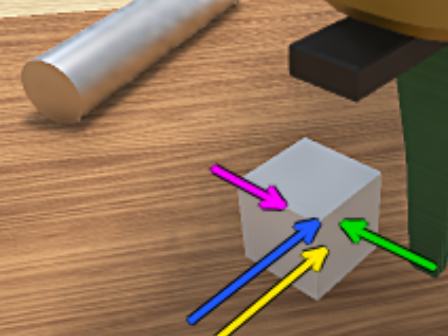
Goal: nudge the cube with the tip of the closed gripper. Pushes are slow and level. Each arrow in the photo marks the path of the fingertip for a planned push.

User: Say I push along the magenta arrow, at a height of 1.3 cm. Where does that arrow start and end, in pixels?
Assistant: From (214, 168) to (281, 205)

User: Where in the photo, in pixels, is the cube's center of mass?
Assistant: (310, 216)

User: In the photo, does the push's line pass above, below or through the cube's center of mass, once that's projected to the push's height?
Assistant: Through it

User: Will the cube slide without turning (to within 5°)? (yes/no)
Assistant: yes
